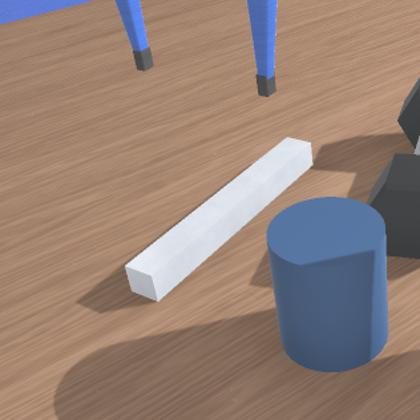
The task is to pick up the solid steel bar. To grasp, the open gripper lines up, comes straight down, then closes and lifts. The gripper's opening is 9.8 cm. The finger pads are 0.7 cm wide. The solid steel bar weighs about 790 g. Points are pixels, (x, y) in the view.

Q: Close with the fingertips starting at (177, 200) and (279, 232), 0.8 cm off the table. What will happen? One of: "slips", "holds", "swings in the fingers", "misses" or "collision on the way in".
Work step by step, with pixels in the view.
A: Way in: clear.
The fingers overlap it by 1.4 cm from their tips.
Width at the pads: 2.3 cm
Once gripped, the pads press on it head-on.
Weight: about 790 g
Center of mass: (230, 208), 0.5 cm horizontally from the middle of where it's gripped
The pads can hold that.
Answer: holds
